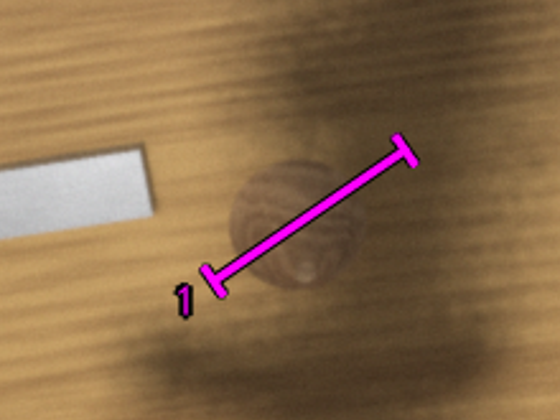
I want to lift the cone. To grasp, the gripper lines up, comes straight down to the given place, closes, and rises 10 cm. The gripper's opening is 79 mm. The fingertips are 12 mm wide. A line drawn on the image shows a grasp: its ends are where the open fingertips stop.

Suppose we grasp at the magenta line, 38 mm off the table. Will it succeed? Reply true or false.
false
